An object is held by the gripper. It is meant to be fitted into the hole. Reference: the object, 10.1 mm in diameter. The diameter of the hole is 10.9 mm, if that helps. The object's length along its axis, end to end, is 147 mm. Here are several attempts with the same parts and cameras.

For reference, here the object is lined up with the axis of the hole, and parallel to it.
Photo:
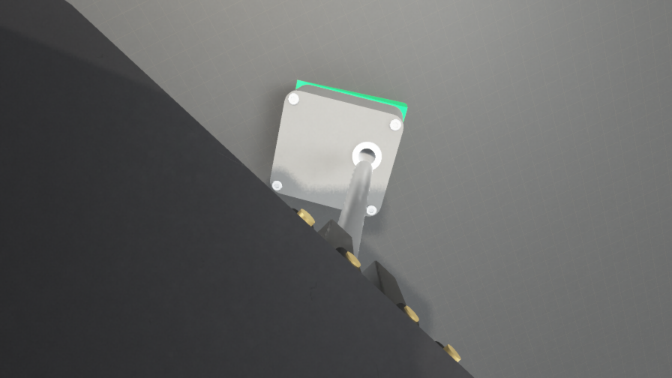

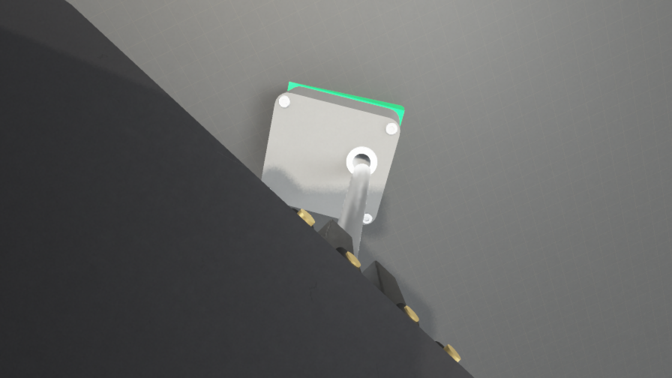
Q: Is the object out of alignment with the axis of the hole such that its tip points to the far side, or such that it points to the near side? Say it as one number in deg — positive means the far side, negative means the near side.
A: 1
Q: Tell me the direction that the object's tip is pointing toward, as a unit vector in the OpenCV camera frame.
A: [0.12, -0.32, 0.94]

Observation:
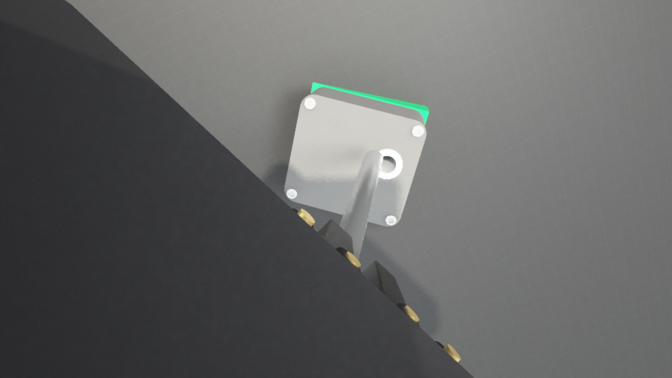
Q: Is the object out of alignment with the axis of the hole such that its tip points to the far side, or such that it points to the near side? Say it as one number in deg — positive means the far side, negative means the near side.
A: -3
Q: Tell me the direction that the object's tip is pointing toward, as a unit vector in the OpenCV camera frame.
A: [0.18, -0.39, 0.90]

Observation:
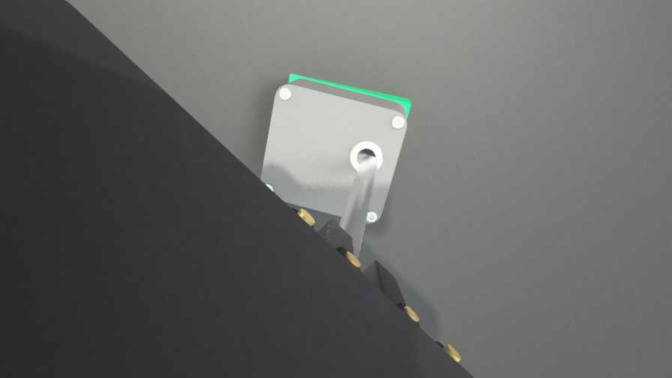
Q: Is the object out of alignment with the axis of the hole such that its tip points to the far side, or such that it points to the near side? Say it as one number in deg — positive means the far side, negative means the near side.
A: -2
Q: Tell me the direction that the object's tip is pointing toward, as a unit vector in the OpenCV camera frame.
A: [0.16, -0.36, 0.92]

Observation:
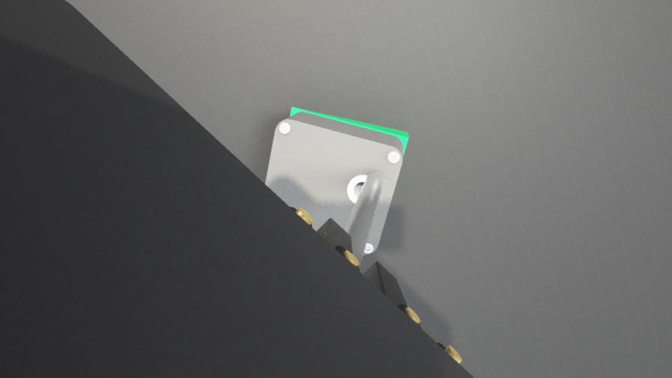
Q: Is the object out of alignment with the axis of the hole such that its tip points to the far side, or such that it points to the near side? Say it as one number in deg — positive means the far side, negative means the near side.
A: -1
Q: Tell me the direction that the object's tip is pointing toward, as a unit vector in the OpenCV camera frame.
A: [0.18, -0.30, 0.94]

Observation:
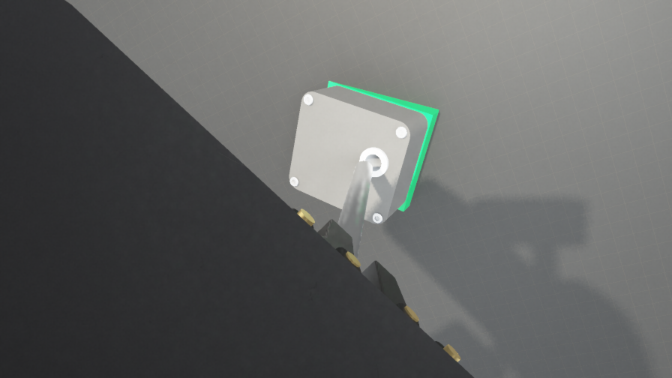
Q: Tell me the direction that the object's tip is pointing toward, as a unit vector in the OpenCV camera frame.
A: [0.13, -0.34, 0.93]

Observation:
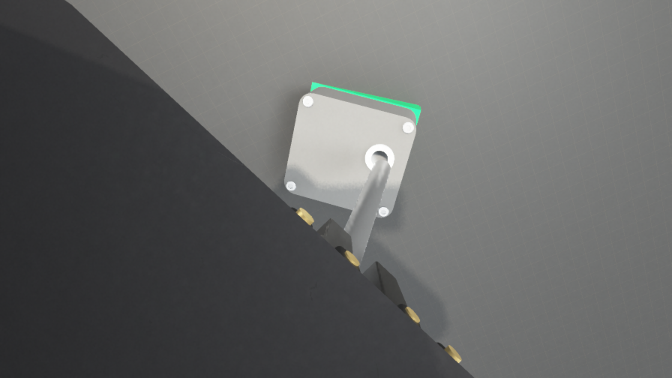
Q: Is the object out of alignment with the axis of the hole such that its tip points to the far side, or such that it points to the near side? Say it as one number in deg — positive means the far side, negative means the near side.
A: -1
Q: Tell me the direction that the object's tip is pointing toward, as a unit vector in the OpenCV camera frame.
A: [0.21, -0.34, 0.91]

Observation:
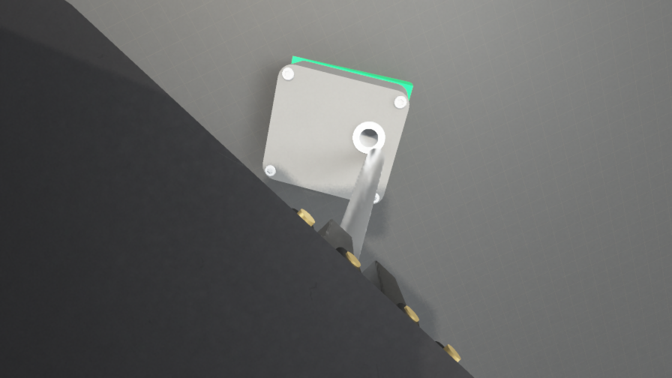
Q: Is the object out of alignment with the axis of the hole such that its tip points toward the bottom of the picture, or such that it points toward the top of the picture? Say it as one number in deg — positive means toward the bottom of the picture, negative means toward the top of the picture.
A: -4
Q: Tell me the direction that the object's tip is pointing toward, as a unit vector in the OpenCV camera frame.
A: [0.19, -0.39, 0.90]
